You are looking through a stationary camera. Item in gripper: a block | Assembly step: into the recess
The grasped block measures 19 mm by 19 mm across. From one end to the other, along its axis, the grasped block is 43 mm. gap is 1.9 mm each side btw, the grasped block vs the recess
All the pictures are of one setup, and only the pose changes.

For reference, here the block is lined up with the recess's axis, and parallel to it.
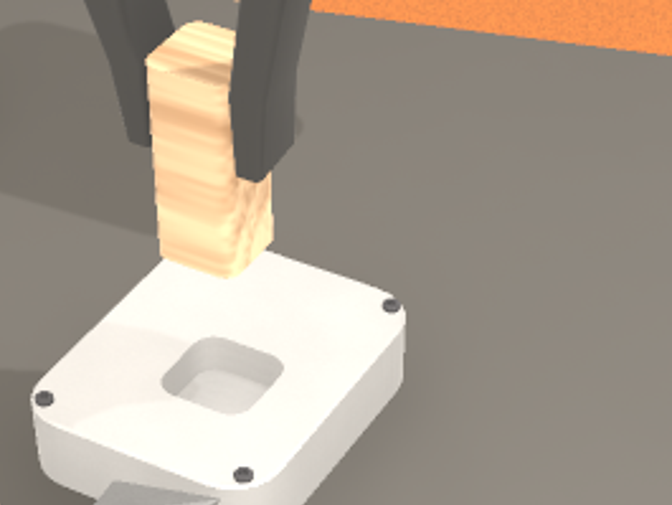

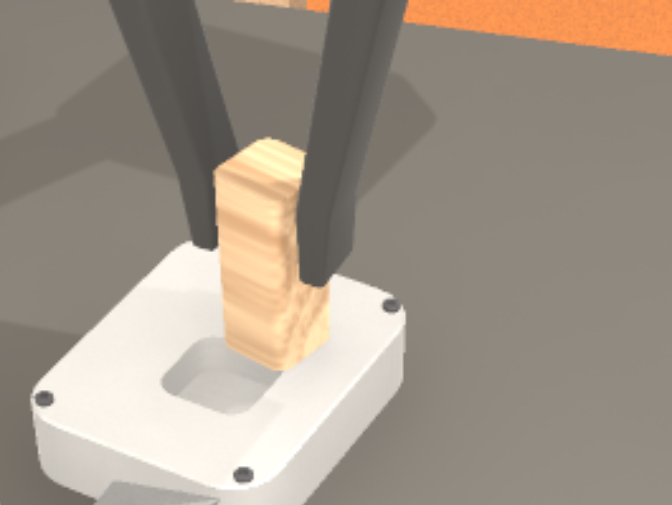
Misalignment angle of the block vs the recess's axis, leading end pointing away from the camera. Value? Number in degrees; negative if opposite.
-1

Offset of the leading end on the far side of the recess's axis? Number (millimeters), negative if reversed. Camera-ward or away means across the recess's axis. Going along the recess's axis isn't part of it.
12.0

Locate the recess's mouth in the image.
(222, 374)

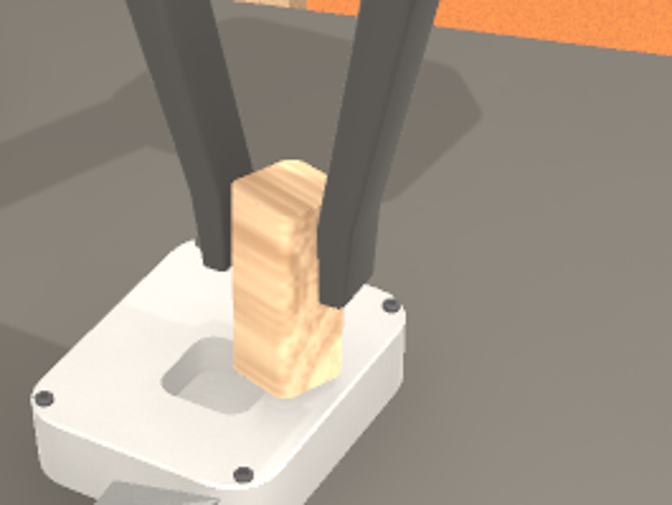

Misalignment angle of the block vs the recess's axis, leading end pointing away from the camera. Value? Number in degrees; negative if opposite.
-5

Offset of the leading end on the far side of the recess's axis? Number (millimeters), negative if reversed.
-2.6

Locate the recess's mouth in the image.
(222, 374)

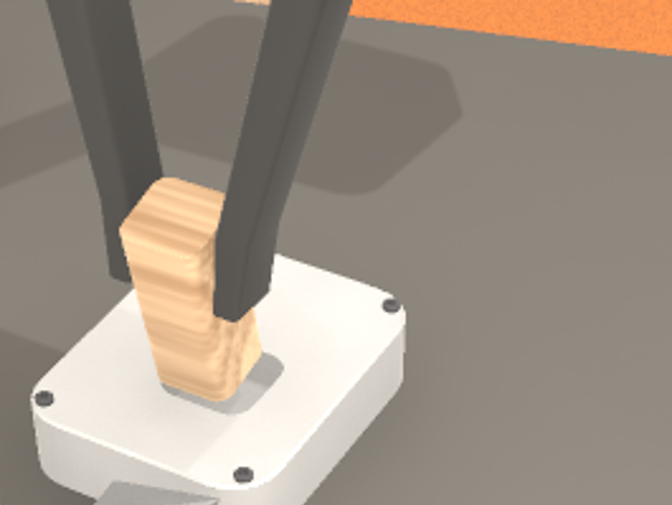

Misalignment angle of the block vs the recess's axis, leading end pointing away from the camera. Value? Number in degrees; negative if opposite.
9

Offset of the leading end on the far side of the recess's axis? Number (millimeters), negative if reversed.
1.6

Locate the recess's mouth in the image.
(222, 374)

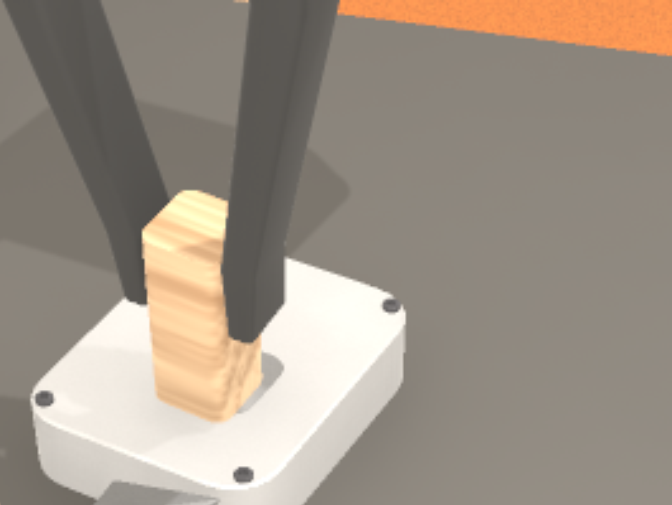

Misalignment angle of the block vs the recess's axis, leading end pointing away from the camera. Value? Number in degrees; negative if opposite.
4

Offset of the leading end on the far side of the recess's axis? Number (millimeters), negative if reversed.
-4.8

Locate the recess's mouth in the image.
(222, 374)
